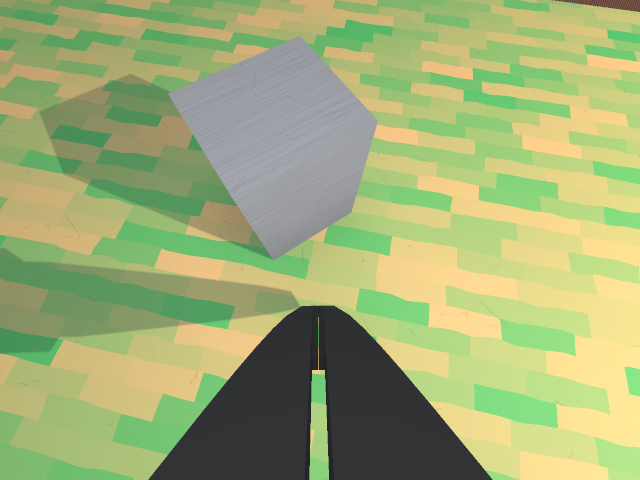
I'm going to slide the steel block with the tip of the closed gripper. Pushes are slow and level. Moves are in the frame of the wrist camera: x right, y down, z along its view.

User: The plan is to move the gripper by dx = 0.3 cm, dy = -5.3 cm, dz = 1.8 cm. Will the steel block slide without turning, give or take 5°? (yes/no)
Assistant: no

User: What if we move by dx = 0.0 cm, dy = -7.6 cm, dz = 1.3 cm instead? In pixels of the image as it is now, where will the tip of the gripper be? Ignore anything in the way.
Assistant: (318, 164)
